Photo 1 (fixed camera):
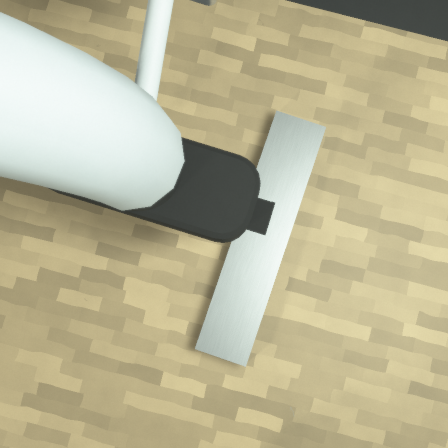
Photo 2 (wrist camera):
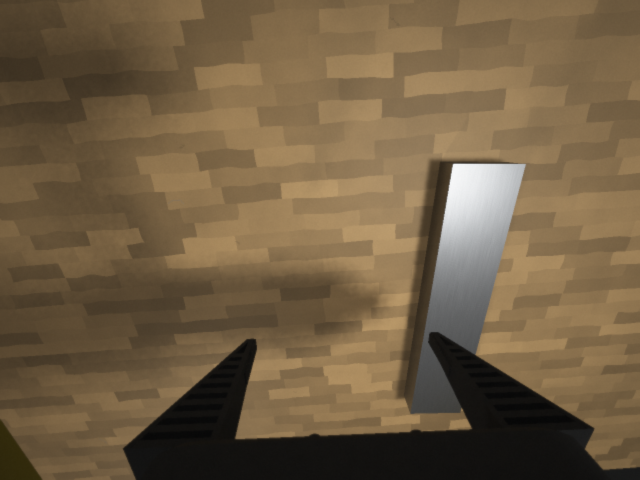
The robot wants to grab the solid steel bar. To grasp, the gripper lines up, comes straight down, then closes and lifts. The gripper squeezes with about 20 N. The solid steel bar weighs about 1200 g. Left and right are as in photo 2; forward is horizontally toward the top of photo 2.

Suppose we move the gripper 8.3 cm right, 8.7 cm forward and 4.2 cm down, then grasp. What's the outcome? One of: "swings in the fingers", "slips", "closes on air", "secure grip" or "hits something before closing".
swings in the fingers
